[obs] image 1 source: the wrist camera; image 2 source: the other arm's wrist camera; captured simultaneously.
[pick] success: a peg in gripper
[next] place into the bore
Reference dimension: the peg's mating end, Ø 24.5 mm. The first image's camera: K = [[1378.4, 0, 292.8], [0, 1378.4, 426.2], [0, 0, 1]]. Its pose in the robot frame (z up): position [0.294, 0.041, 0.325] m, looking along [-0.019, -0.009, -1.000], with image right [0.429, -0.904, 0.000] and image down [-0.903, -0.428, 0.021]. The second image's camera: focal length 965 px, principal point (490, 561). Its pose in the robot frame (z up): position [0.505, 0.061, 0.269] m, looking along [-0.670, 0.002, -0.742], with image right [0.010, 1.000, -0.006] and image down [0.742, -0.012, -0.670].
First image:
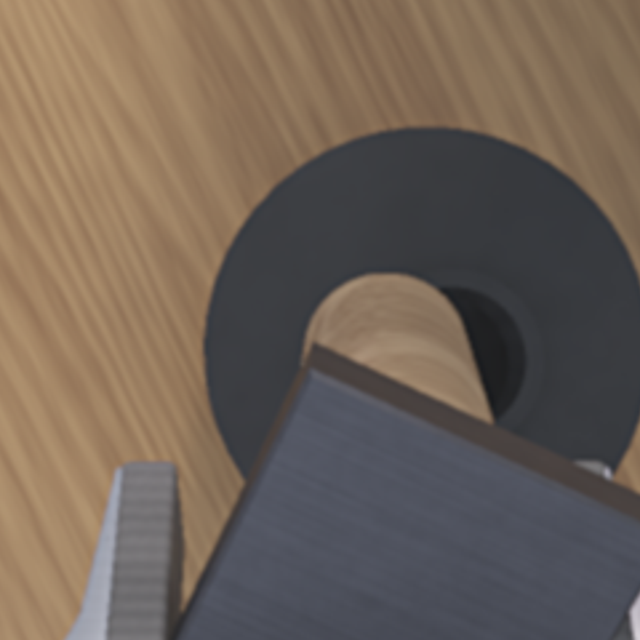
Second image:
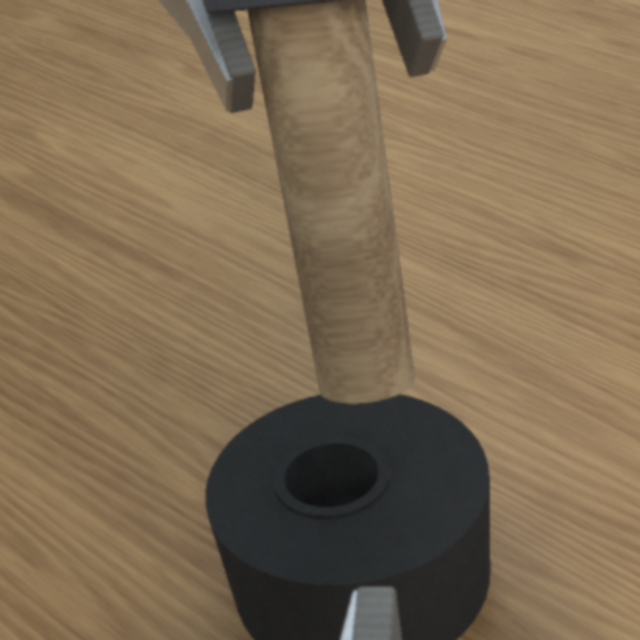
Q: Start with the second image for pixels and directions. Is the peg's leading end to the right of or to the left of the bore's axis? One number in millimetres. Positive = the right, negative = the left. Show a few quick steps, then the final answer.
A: Tip at (367, 383), bore at (331, 474)
Gap along the axis ≈ 26.2 mm
Pushed straight in, it lands at (377, 460)
Its miss has a component of 46.8 px to the right
Scale that way ≈ 3.7 px/mm
Offset = 46.8 / 3.7 = 12.6 mm
So: 12.6
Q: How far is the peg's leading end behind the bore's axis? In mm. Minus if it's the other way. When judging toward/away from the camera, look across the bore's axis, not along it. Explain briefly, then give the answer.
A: Tip at (367, 383), bore at (331, 474)
Gap along the axis ≈ 26.2 mm
Pushed straight in, it lands at (377, 460)
Its miss has a component of 7.3 px away from the viewer
Scale that way ≈ 2.46 px/mm
Offset = 7.3 / 2.46 = 3.0 mm
So: 3.0
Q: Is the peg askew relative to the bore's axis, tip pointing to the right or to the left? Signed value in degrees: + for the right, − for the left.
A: 1
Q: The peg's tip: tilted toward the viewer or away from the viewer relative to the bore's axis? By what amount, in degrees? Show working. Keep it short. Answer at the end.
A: If it were straight, the peg would be seen about 53° from end-on
It's seen about 69° from end-on
Its back end leans 69 - 53 = 16° away from the viewer, so its tip points toward the viewer
So: 16° toward
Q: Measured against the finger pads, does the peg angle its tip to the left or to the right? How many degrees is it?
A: 3° left
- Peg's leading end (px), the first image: (385, 354)
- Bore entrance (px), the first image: (451, 361)
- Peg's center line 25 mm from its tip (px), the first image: (388, 399)
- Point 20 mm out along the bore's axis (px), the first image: (466, 358)
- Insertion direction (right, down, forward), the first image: [0.00, -0.02, 1.00]
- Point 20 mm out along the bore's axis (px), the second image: (321, 416)
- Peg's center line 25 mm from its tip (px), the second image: (351, 285)
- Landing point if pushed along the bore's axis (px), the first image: (375, 359)
